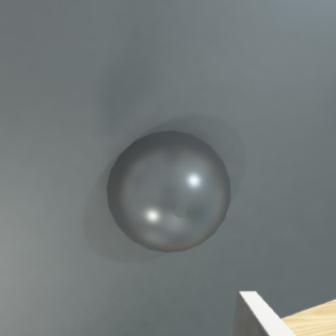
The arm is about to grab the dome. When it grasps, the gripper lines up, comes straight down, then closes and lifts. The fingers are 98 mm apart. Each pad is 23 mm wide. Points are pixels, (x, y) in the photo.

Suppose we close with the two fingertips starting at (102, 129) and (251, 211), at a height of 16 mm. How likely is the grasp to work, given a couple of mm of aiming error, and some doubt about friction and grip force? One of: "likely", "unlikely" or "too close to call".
too close to call
